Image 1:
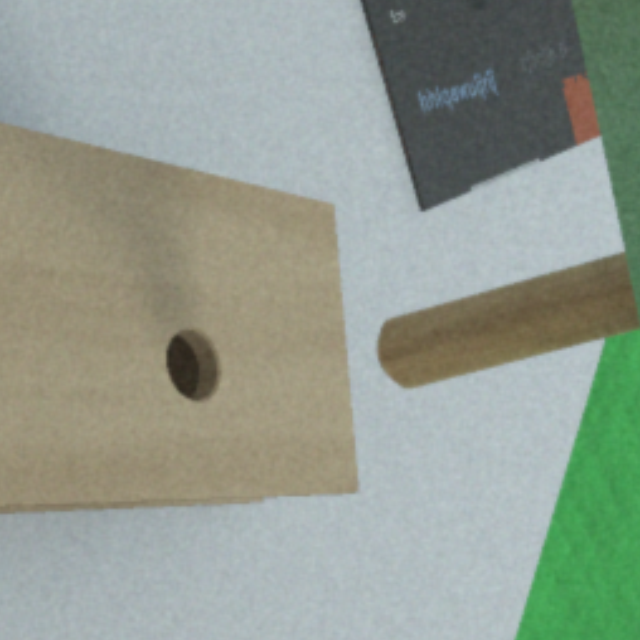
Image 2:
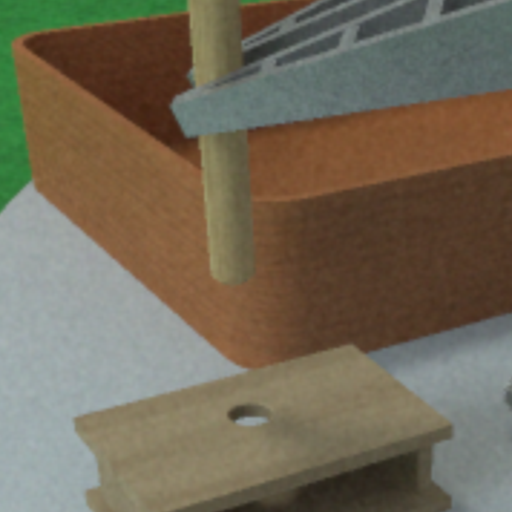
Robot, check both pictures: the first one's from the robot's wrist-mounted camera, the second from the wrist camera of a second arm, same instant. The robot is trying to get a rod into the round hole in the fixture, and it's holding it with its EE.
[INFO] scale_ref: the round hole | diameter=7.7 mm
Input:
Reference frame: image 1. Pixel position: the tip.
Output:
(390, 356)

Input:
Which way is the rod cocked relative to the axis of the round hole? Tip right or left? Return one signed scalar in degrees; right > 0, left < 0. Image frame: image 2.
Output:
0

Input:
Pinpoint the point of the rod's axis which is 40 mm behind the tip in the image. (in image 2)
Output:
(217, 43)

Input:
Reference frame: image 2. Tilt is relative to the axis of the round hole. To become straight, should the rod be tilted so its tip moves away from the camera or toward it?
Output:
It should be tilted so its tip moves toward the camera.

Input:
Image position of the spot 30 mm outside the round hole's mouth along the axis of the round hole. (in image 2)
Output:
(240, 254)

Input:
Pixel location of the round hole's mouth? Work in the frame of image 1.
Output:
(194, 364)

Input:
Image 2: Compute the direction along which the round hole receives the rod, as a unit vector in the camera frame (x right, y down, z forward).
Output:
[-0.03, 0.82, 0.57]

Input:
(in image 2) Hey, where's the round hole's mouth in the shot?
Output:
(251, 413)

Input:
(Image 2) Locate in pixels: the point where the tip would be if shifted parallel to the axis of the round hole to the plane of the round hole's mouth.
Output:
(243, 409)

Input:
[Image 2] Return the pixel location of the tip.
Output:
(233, 278)

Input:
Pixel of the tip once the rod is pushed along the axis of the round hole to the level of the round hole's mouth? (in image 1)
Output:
(199, 383)

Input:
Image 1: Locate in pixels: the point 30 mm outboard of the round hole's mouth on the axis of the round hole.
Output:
(424, 330)

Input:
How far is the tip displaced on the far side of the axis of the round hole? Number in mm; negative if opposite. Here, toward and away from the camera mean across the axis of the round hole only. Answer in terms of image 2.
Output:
+1.6

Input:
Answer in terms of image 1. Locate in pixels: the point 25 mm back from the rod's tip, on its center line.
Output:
(610, 296)
